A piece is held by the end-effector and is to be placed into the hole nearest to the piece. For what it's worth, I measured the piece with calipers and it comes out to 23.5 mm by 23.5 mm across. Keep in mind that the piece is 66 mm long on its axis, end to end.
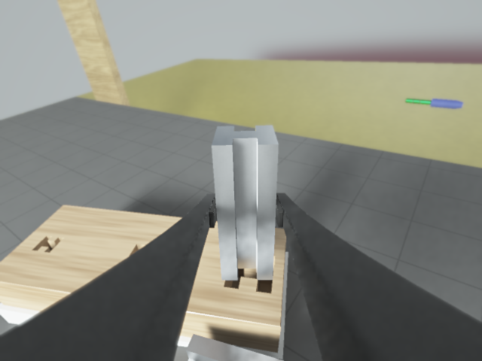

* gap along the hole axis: 10 mm

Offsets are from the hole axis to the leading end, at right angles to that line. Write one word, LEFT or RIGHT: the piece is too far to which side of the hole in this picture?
LEFT

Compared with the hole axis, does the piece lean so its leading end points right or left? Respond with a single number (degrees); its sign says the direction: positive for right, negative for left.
0
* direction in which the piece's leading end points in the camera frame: [0.02, 0.88, 0.47]
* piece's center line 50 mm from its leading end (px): (245, 170)
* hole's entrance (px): (250, 270)
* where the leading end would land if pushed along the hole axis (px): (247, 275)
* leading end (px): (247, 261)

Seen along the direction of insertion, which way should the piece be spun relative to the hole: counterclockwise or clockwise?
It should be spun clockwise.

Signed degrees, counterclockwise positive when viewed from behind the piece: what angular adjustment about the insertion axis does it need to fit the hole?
-10

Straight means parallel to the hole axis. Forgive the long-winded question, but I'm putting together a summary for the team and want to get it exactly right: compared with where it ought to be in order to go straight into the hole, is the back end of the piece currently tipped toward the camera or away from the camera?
Away

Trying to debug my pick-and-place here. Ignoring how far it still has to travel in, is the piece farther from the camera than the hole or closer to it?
Closer

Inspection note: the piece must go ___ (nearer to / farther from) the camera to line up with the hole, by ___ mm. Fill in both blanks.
Farther from, 3 mm
